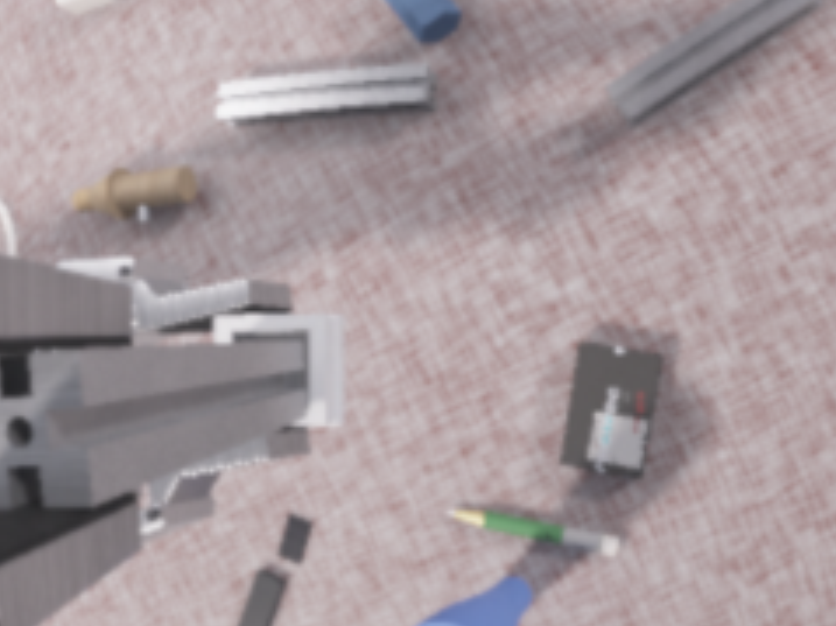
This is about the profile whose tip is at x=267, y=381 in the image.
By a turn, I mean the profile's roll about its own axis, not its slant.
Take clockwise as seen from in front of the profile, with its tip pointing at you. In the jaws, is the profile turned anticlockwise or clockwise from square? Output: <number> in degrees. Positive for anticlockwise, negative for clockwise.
-3.0
